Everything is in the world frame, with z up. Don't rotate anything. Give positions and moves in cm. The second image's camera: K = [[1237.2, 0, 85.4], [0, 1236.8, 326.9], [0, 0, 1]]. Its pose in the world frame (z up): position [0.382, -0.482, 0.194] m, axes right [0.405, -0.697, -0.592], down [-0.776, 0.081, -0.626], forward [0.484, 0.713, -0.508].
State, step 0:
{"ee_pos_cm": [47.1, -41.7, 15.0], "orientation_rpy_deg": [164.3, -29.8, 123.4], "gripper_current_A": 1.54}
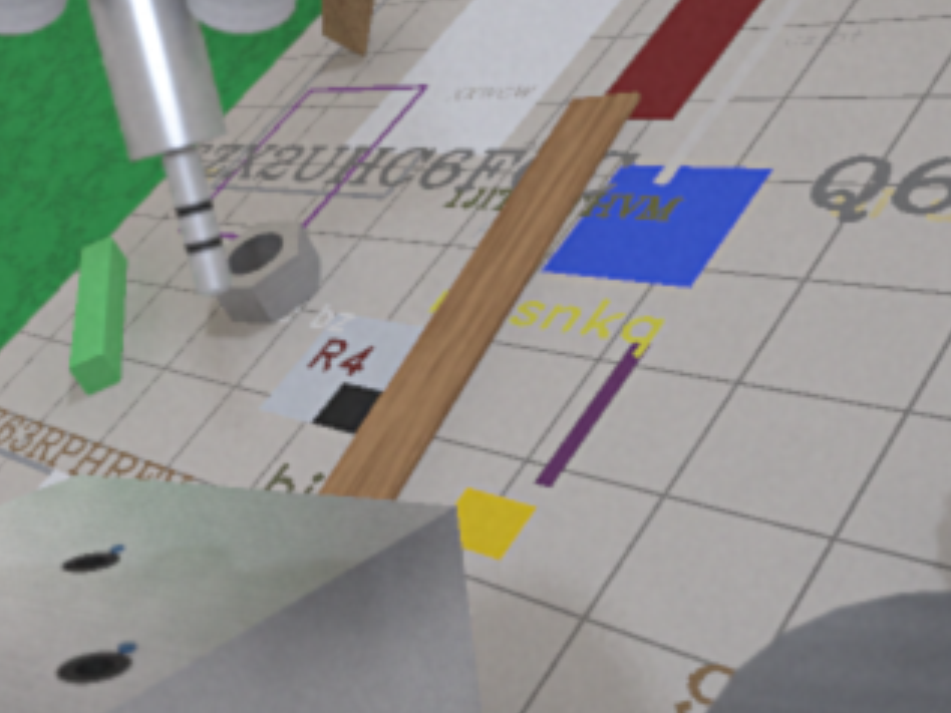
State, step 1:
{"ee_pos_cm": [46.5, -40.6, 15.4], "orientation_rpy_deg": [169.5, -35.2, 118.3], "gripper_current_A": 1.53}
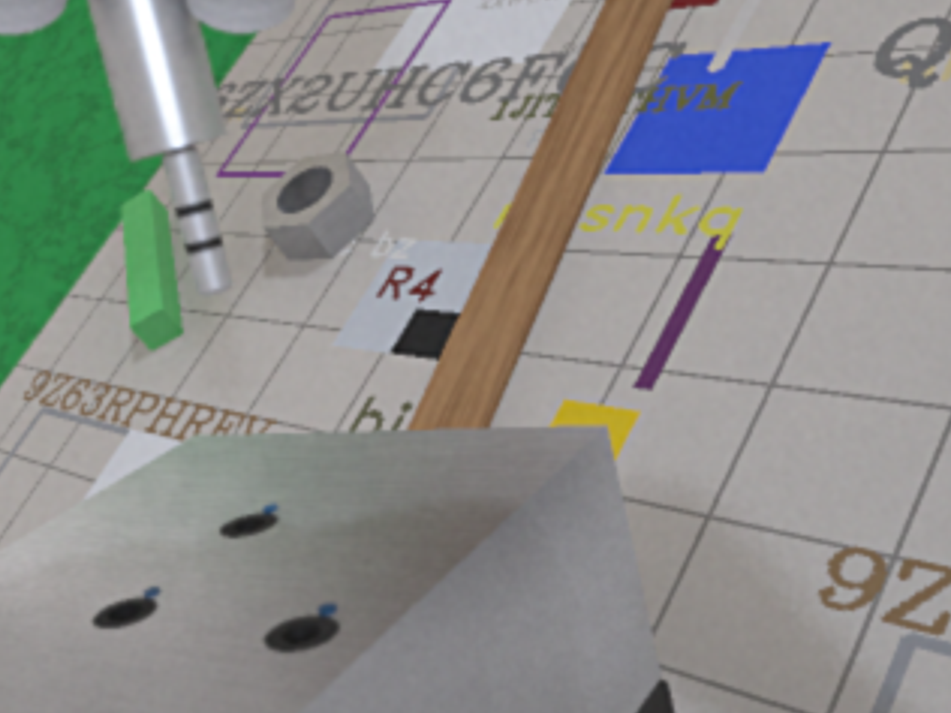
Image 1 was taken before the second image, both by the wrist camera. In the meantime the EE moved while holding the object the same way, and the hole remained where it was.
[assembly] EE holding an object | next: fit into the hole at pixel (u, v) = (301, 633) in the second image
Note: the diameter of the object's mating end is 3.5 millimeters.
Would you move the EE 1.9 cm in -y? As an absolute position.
[46.5, -42.5, 15.4]
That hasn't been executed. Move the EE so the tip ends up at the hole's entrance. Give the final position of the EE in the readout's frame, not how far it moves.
[44.5, -40.6, 12.5]
